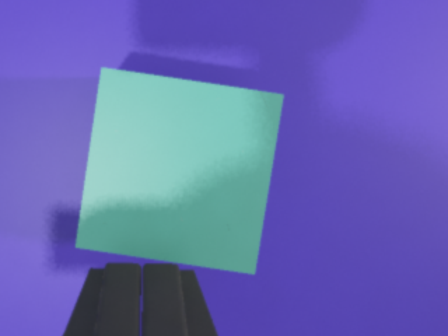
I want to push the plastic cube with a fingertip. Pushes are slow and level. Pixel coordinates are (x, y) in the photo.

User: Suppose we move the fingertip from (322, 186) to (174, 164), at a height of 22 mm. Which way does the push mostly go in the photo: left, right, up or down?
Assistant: left

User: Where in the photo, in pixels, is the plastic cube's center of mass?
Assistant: (173, 161)

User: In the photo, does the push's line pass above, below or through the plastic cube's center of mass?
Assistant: Through it

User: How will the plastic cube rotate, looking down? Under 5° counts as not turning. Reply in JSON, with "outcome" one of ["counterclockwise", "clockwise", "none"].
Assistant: {"outcome": "none"}
